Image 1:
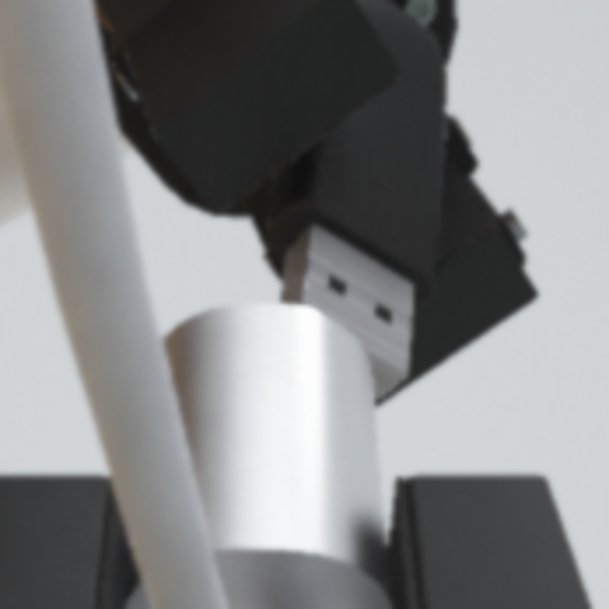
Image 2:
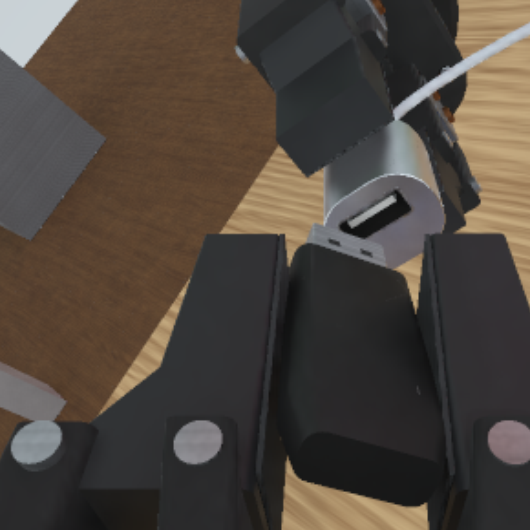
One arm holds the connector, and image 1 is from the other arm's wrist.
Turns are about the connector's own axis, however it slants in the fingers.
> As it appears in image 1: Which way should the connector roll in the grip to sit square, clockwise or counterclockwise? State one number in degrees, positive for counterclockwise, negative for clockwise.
-21
